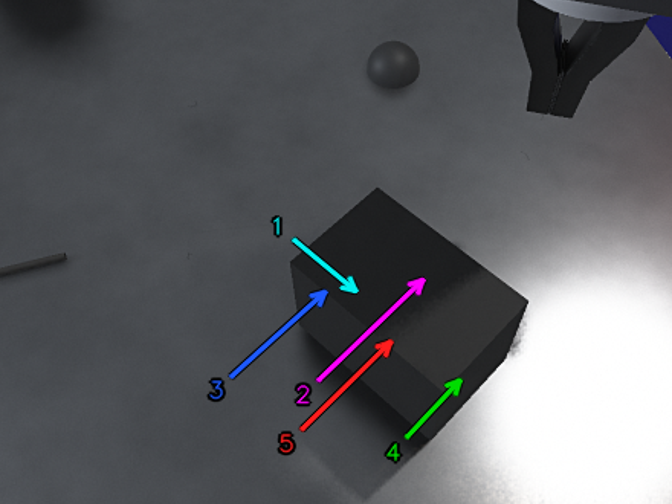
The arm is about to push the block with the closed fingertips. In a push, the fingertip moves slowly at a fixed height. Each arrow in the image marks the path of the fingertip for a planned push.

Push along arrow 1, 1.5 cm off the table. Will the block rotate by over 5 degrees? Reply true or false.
false
